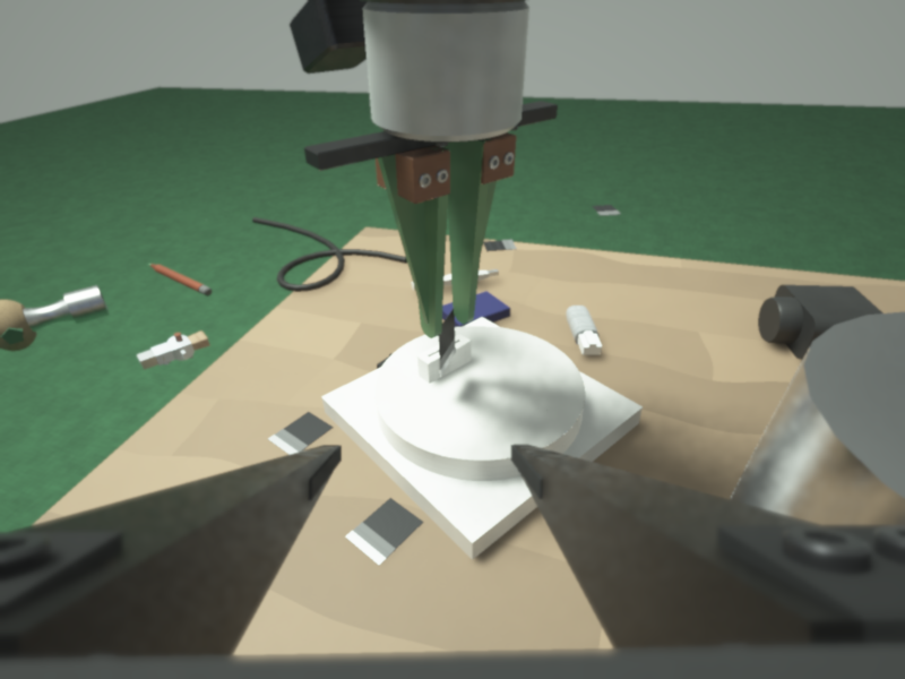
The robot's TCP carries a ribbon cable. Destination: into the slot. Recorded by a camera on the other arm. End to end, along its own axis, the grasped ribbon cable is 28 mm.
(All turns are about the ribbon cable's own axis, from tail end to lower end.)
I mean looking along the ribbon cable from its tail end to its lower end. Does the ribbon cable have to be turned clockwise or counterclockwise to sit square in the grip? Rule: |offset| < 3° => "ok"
clockwise
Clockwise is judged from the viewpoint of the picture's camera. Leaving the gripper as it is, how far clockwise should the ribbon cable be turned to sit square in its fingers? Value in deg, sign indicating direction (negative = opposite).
31
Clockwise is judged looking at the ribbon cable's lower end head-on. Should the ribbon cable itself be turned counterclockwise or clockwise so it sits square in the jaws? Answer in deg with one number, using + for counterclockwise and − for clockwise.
31
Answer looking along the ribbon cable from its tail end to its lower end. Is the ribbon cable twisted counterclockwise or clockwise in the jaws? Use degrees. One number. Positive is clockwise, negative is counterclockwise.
-31
